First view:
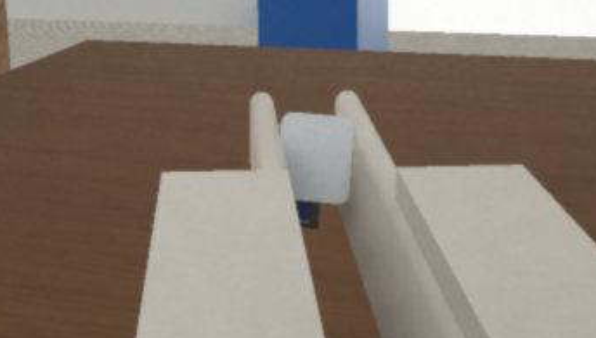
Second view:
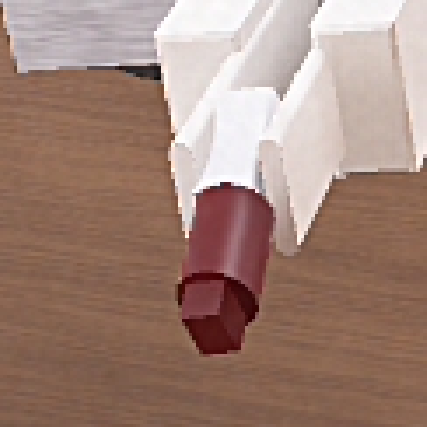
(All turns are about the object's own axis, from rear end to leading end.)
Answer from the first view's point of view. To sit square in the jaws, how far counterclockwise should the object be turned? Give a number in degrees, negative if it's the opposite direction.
6
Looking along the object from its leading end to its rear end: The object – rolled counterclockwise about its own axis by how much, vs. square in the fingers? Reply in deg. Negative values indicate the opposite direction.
6
